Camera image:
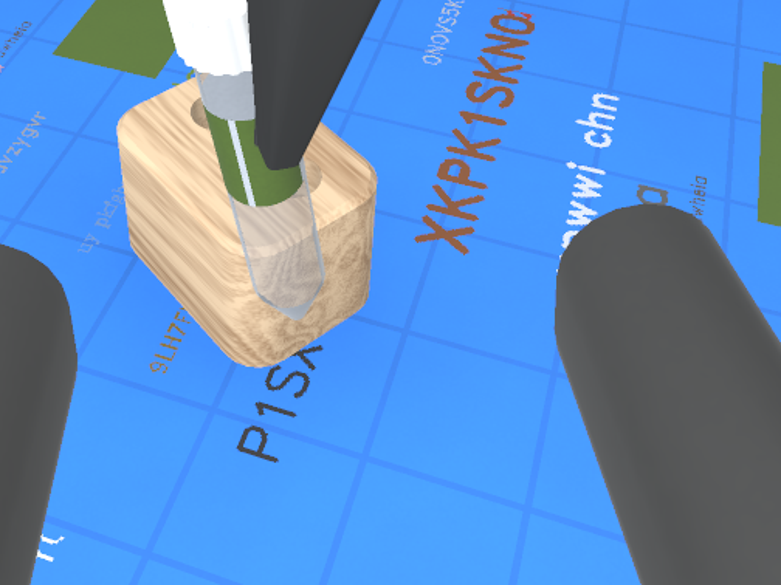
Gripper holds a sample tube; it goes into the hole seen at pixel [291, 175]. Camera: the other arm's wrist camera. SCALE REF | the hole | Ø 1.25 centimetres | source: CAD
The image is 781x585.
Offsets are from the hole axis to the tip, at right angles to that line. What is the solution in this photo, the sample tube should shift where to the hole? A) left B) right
A

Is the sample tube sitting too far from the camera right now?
No

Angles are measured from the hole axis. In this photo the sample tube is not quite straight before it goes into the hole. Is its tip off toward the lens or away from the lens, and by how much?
Away from the lens, 6°

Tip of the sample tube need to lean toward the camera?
Yes

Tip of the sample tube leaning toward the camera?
No

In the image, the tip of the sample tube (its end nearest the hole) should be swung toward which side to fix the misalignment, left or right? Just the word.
left
